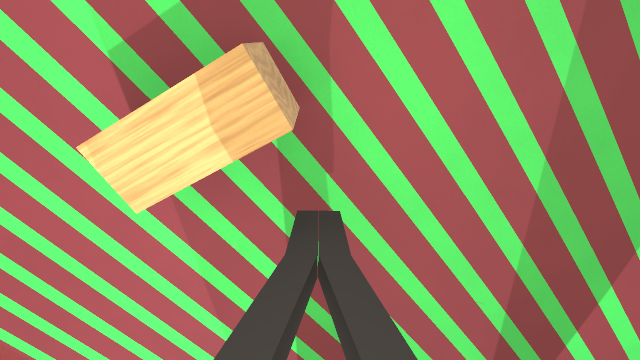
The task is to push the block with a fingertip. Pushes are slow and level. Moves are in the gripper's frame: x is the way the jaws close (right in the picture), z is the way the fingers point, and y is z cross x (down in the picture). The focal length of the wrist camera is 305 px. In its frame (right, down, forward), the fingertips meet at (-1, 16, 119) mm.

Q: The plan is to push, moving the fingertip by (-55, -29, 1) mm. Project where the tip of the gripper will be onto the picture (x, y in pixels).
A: (161, 147)

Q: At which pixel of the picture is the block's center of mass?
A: (201, 125)

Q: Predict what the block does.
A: It slides, and turns clockwise by about 30° (seen from above).
